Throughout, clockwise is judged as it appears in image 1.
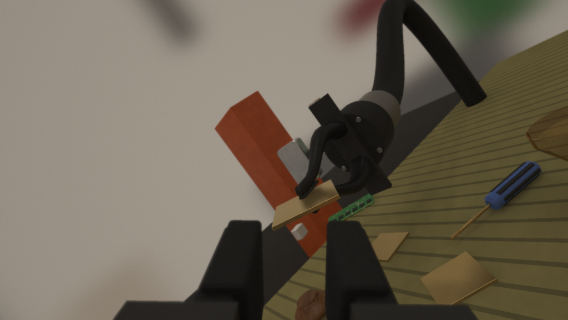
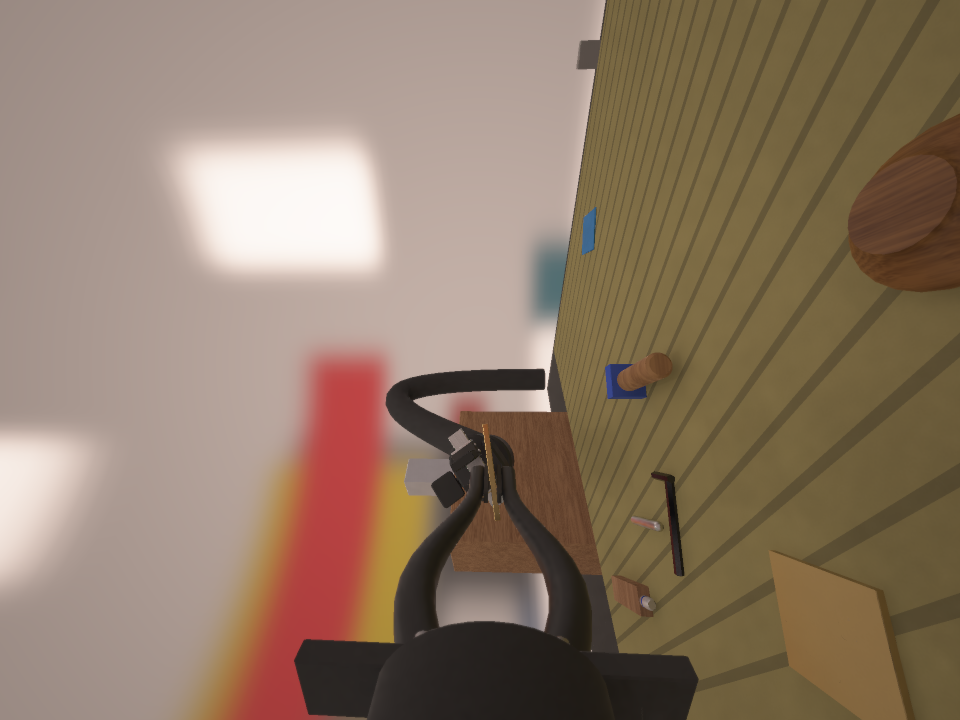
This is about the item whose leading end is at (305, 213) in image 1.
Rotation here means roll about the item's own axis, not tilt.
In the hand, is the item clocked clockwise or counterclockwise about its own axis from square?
clockwise
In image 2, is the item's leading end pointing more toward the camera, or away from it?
away
